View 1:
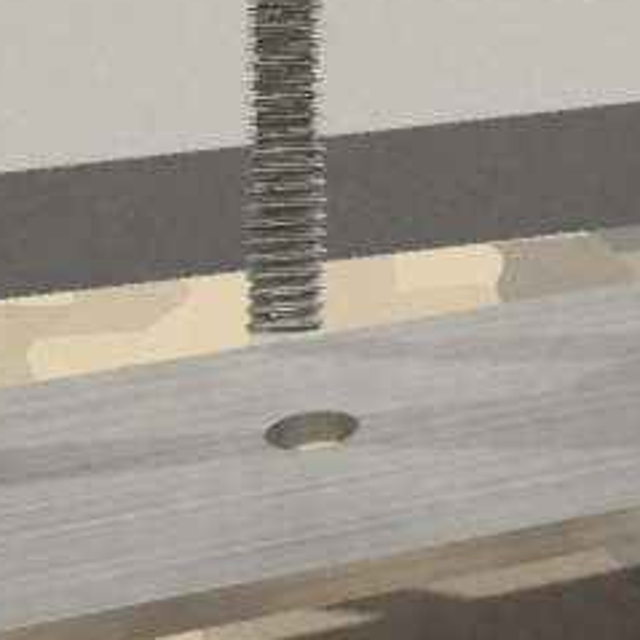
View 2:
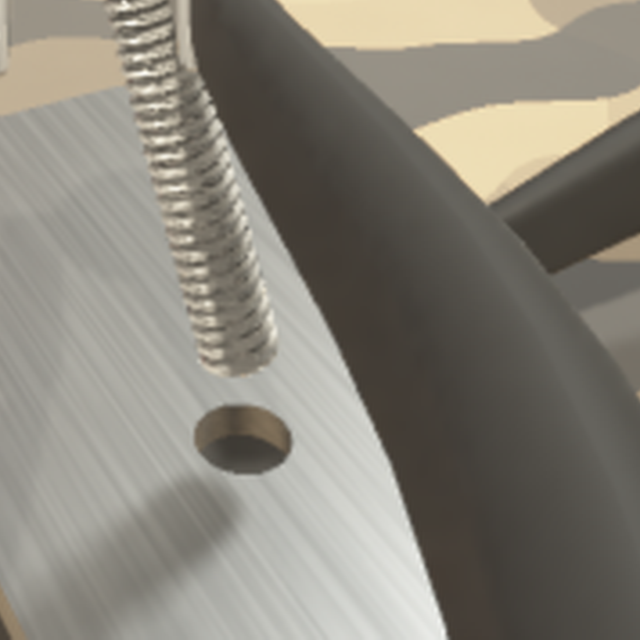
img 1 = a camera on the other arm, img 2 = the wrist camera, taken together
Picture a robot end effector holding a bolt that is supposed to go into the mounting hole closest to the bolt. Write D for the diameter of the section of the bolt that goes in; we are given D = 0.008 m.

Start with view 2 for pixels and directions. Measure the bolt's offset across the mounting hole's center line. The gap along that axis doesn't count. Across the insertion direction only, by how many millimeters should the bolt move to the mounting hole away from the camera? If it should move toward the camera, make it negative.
+1.3 mm

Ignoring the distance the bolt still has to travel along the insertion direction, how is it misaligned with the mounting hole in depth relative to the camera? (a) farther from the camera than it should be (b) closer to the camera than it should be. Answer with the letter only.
b

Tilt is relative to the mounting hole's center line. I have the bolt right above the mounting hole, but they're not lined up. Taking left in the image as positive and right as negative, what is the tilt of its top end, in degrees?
13°

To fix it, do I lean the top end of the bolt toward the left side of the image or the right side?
Right side

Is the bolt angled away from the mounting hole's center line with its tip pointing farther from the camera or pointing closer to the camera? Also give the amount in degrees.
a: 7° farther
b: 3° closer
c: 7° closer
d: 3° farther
b

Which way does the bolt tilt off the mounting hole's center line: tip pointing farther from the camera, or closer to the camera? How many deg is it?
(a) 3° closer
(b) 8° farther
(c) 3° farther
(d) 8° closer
a

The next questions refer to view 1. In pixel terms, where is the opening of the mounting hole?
[311, 429]

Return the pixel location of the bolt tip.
[285, 335]

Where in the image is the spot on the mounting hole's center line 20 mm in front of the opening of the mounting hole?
[284, 235]

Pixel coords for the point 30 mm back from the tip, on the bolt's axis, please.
[284, 16]

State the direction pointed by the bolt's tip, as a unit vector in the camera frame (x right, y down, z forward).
[-0.02, 0.98, 0.18]

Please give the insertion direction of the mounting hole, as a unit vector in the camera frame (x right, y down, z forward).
[0.09, 0.93, 0.37]

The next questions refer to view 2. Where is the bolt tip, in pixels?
[240, 353]

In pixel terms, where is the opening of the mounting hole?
[242, 438]

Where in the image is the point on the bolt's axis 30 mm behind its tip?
[160, 57]

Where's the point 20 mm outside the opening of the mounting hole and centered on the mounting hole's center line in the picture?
[236, 249]

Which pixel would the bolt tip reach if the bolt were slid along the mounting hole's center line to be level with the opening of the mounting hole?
[243, 448]

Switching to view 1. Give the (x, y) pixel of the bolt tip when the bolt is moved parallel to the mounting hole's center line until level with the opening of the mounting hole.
[299, 429]
